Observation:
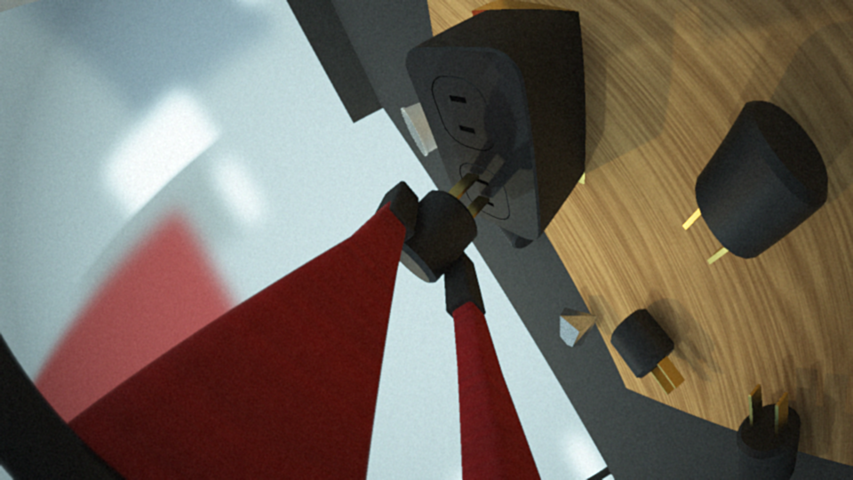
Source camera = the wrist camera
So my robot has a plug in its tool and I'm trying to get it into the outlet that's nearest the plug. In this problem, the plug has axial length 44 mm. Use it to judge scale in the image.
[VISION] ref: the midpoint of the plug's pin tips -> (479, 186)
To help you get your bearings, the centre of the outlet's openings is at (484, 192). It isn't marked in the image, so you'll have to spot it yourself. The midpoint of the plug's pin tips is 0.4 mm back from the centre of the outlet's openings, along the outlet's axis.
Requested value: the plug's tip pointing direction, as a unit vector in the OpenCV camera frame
[0.66, -0.69, 0.29]

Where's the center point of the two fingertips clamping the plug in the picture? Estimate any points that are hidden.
(431, 231)

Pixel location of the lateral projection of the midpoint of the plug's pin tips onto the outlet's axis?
(484, 193)

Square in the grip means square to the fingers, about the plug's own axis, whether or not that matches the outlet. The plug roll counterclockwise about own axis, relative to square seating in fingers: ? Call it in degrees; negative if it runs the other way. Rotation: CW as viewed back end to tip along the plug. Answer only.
-21

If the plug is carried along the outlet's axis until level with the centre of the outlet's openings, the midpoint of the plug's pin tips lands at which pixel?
(480, 185)

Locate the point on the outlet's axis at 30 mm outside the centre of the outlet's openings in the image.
(439, 241)

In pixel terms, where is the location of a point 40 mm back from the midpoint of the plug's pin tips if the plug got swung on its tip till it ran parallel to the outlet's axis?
(415, 254)

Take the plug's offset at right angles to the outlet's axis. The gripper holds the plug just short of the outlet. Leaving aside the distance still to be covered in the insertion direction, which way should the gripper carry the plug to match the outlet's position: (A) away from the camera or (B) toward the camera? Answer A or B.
A

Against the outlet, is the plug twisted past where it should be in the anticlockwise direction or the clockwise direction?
anticlockwise

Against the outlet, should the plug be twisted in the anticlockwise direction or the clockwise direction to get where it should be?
clockwise

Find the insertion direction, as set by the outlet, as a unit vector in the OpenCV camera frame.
[0.66, -0.69, 0.29]
